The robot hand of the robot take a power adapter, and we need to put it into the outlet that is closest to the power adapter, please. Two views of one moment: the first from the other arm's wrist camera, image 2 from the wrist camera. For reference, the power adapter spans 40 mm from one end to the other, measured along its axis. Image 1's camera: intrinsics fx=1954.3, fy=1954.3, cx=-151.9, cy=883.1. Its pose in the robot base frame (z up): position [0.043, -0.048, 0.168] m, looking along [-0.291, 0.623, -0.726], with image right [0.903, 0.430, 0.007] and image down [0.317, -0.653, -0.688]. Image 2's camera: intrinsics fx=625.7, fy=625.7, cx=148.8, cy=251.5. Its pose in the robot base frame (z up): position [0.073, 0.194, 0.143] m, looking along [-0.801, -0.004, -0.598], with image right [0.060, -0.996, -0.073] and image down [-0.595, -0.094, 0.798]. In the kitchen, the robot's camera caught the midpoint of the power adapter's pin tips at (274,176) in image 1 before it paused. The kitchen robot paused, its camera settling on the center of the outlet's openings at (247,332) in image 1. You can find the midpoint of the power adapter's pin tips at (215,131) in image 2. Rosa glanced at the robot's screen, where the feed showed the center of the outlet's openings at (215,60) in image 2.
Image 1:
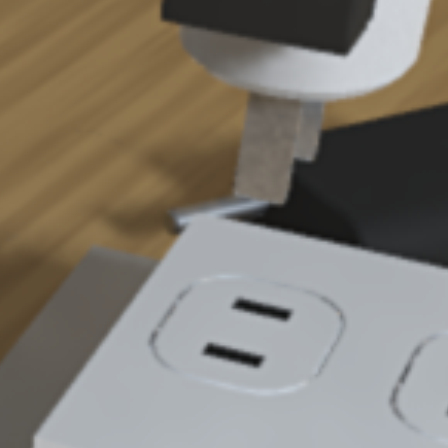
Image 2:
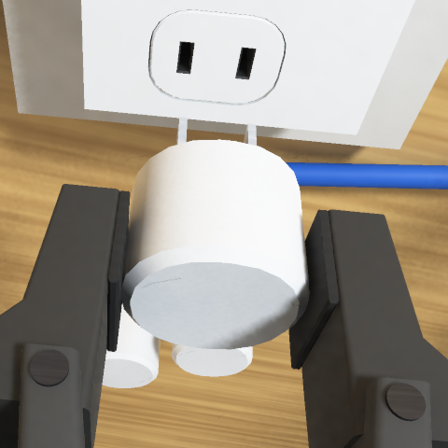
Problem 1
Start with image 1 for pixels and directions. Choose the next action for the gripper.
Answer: It's lined up and straight, so guide it straight in.
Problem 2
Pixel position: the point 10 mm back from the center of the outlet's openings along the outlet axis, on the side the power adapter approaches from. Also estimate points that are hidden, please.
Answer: (260,262)
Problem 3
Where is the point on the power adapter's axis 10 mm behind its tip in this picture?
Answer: (288,97)
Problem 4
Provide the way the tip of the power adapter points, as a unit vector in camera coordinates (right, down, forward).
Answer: [-0.01, 0.68, 0.73]
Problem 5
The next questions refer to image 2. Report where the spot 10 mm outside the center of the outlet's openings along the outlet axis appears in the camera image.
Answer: (214,91)
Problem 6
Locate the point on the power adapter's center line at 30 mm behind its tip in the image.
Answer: (213,259)
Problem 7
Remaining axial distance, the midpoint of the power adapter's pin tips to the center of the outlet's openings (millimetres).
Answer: 21.7 mm
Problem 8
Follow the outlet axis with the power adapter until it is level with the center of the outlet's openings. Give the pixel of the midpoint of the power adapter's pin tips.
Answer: (216,61)
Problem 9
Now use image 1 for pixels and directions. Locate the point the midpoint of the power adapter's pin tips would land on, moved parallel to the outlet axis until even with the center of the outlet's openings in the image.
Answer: (247,332)
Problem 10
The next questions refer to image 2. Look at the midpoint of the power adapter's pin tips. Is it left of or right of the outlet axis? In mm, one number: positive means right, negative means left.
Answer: 0.2
